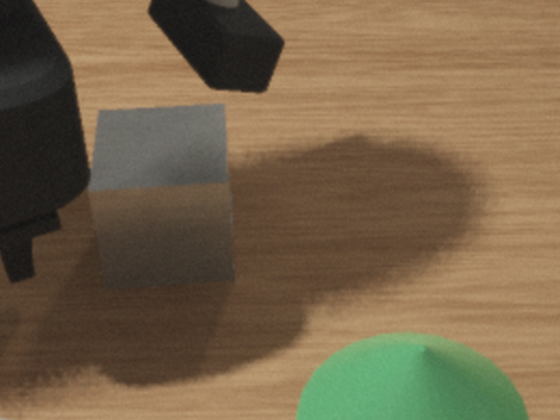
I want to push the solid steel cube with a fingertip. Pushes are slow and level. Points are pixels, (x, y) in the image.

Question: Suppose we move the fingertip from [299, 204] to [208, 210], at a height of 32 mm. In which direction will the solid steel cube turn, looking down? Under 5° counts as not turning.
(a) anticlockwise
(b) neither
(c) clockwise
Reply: c
